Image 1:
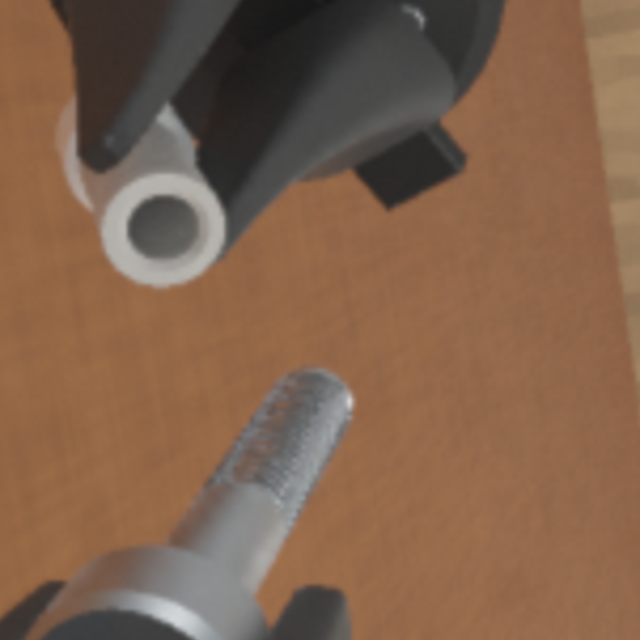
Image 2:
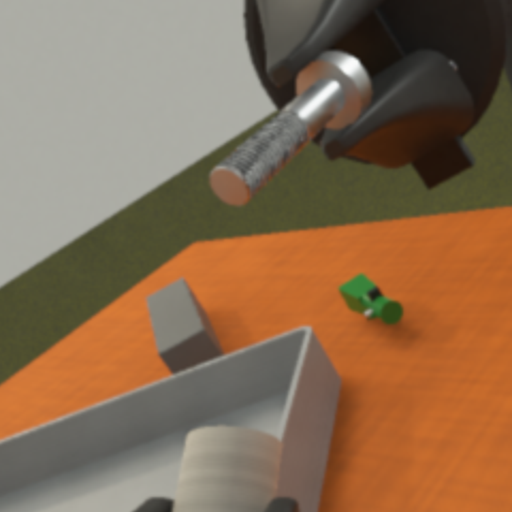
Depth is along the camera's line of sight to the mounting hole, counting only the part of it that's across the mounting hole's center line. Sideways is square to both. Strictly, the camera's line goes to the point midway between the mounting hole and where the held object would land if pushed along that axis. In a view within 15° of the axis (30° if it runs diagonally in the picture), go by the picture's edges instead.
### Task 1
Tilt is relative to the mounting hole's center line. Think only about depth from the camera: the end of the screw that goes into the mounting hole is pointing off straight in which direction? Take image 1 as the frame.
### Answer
Away from the camera

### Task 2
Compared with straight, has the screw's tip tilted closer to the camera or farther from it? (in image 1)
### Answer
Farther from the camera.

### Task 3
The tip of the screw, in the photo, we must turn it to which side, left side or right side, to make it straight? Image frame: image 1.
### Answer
left

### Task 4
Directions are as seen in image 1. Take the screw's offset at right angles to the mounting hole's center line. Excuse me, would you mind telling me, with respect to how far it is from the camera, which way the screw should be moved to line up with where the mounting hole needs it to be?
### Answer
Nearer the camera

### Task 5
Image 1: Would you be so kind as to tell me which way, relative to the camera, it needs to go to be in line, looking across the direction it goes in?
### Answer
Toward the camera

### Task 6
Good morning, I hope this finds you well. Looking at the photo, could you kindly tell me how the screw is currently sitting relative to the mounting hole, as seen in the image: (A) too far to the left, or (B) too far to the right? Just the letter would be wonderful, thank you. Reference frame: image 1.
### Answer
B
